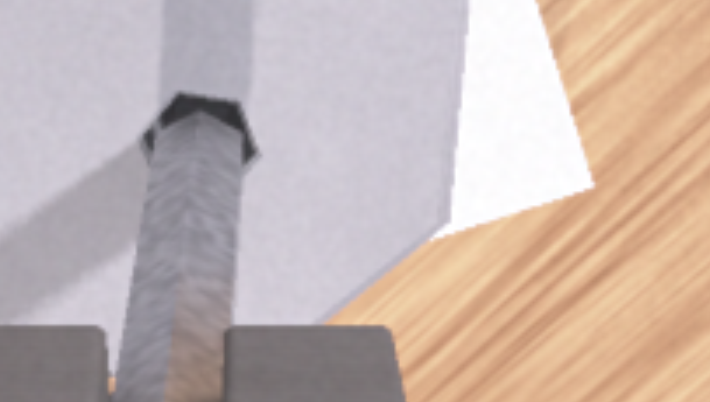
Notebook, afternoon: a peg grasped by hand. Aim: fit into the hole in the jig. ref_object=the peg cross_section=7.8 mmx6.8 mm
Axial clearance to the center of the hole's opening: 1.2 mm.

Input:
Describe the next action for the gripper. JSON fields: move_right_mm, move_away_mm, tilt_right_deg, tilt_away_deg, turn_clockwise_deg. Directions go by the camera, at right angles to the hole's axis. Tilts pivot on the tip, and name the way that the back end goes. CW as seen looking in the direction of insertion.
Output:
{"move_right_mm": -0.2, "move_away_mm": -0.3, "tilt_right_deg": 0, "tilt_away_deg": 0, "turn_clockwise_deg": -20}

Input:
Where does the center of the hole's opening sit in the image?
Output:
(198, 146)

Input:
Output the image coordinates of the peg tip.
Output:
(199, 156)

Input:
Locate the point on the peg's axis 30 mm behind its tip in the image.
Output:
(178, 342)

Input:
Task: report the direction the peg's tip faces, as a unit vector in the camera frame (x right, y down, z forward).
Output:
[0.01, -0.50, 0.87]

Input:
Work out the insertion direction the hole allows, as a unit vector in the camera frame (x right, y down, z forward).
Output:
[0.01, -0.50, 0.87]

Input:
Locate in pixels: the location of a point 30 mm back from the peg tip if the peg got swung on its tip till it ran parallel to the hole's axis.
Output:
(178, 342)

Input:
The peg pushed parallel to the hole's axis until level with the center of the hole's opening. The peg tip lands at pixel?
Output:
(200, 149)
